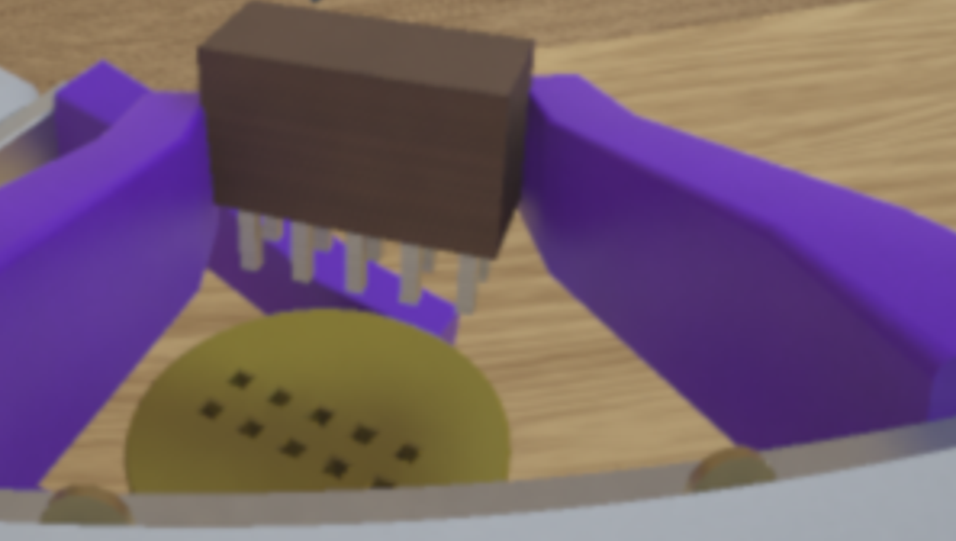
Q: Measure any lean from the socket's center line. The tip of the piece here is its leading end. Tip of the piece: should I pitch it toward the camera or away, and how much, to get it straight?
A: Away, 5°
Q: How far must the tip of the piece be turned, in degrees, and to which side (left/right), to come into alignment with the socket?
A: 2 degrees, right
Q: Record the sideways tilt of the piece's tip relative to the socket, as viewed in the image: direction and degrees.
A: Left, 2°
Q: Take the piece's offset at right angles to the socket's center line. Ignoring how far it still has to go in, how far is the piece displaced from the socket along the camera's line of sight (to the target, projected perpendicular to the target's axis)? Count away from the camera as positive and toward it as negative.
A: +3.3 mm
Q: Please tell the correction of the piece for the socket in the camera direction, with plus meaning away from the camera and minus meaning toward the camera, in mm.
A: -3.3 mm
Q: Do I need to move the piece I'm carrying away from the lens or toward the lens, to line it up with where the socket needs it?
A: I need to move it toward the lens.
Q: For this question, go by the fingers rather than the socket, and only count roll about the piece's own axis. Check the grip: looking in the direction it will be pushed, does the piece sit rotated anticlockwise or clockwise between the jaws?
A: It sits rotated clockwise between the jaws.
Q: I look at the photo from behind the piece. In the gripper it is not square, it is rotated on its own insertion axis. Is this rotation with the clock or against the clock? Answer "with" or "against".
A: with
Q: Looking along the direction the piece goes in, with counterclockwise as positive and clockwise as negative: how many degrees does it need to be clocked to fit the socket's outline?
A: -12°
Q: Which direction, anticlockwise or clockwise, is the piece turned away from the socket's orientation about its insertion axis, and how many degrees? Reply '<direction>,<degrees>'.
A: anticlockwise,12
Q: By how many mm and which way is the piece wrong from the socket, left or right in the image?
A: 10.3 mm right
